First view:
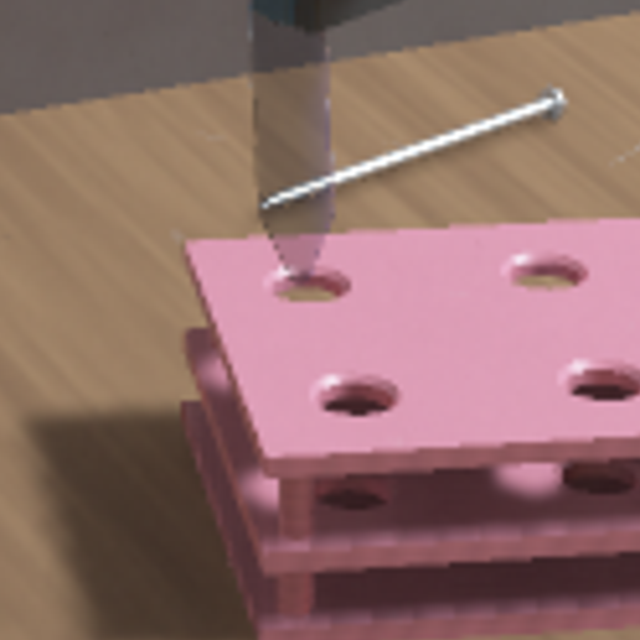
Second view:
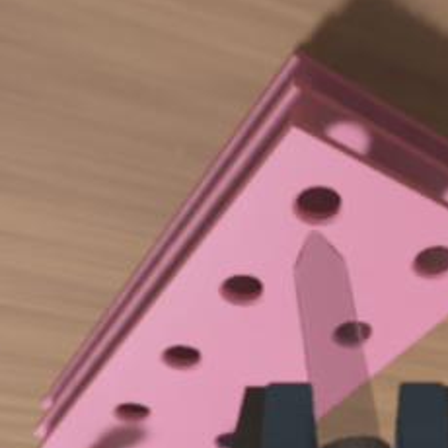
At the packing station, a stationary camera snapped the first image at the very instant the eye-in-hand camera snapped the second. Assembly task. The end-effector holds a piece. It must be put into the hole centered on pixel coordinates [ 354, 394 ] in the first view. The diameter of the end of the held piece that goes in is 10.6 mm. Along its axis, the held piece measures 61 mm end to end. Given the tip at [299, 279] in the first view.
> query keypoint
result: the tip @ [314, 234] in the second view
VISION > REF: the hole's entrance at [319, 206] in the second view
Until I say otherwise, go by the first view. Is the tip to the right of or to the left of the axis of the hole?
left
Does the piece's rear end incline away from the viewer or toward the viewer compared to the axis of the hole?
away
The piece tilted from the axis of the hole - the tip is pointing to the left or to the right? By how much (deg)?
right, 4.2°
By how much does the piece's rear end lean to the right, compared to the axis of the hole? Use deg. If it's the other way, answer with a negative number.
-4.2
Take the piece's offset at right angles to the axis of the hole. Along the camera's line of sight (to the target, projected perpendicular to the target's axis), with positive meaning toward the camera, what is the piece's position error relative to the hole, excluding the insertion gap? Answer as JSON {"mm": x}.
{"mm": 10}
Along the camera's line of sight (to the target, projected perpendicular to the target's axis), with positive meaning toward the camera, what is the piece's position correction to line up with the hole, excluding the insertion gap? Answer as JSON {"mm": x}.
{"mm": -10}
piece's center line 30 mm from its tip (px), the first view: [289, 73]
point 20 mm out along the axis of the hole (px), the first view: [358, 265]
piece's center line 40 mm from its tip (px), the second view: [342, 401]
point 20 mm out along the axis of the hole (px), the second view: [321, 268]
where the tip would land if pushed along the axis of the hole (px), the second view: [313, 162]
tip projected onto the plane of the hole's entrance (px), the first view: [295, 425]
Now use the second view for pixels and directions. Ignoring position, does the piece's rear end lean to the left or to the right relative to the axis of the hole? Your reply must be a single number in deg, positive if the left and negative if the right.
-6.2
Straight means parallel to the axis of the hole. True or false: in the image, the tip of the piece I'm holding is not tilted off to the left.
False
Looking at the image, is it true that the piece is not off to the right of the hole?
Yes
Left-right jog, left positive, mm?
-1 mm
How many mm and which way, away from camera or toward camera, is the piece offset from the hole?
13 mm toward the camera.
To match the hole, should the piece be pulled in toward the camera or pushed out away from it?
Pushed out
